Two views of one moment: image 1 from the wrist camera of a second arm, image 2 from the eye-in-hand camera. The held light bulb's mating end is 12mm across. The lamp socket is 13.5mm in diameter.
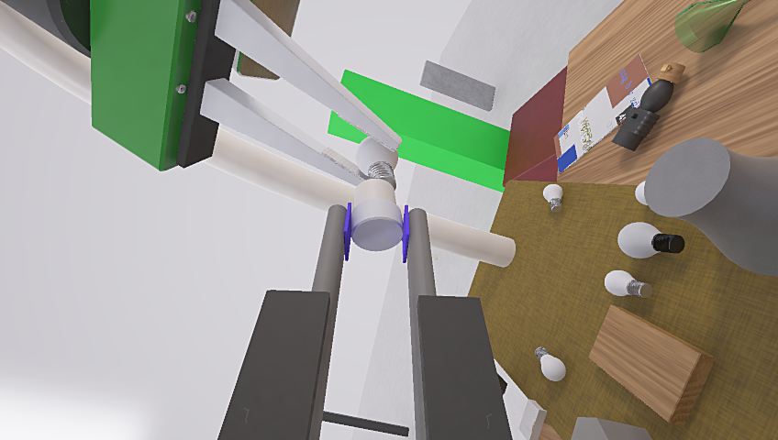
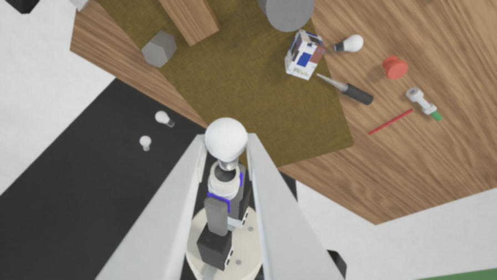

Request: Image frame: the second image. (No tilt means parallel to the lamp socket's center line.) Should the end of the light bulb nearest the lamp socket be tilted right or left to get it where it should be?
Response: left
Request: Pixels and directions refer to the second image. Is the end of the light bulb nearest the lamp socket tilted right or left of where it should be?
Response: right
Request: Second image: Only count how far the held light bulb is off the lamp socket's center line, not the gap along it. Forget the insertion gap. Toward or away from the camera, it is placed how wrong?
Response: Too far away from the camera
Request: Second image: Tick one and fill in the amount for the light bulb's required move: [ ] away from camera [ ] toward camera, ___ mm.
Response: Toward camera, 4.3 mm
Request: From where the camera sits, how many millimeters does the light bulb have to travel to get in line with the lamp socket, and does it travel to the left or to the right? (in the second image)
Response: 1.2 mm, to the left
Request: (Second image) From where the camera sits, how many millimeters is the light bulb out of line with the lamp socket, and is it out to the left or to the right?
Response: 1.2 mm, to the right
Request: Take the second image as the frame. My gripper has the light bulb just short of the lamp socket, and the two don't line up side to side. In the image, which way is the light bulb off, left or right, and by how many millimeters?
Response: Right, 1.2 mm
